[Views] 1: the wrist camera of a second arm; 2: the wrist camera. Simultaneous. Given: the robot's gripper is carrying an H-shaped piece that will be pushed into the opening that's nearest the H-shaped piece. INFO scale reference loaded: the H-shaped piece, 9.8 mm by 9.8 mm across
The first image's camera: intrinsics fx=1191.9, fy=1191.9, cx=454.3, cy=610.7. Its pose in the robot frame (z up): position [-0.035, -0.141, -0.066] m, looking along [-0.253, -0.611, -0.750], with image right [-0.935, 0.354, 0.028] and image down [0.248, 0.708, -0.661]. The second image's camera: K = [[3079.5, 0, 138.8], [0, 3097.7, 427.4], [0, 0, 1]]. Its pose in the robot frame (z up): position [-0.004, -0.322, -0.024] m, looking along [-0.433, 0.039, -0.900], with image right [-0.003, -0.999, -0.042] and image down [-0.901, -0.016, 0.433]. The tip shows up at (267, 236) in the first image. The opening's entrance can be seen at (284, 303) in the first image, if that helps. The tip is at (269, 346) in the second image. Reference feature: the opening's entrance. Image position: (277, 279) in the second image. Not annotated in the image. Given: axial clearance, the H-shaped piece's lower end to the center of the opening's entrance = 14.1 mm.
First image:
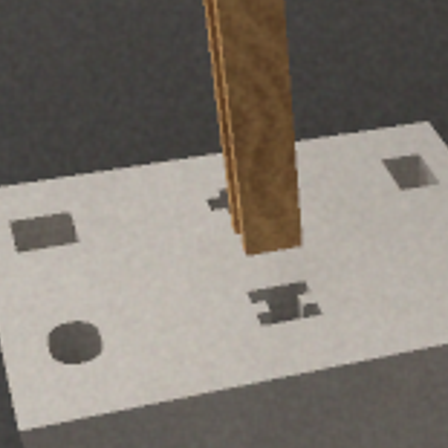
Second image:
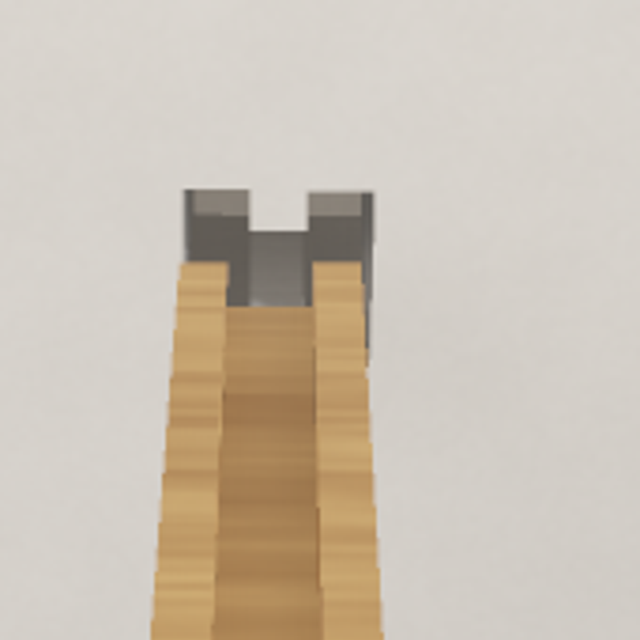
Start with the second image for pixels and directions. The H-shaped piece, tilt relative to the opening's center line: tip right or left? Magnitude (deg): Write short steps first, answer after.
Tip at (269, 346)
20 mm back along its center line: (267, 514)
If it were straight, that would be at (267, 514)
The difference has a component of 0.0 px right
At about 20.46 px/mm, that's 0.0 / 20.46 = 0.0 mm
Its tail end leans asin(0.0 / 20) = 0° that way
Answer: 0°
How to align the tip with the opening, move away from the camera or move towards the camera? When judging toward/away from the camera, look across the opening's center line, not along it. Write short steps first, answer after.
The second image: tip at (269, 346), opening at (277, 279)
The first image: tip at (267, 236), opening at (284, 303)
Let g be the gap along the axis, d the offset away from the second image's camera, and s the offset to the right in the second image
s ≈ -0.4 mm
In the second image it looks 3.7 mm out along the axis: 0.39 g + 0.92 d = 3.7
In the first image it looks 11.2 mm out along the axis: 0.83 g + 0.12 d + 0.54 s = 11.2
Solving: g = 14.0 mm, d = -1.9 mm
Answer: Away
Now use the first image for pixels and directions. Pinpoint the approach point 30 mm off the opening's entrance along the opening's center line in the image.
(269, 145)
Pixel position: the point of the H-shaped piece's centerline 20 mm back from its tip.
(255, 123)
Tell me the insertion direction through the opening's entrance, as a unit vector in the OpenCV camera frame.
[-0.03, 0.66, 0.75]
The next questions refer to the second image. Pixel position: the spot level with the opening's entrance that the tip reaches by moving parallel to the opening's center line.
(270, 247)
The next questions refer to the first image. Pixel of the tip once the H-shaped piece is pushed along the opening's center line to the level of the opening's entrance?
(274, 306)
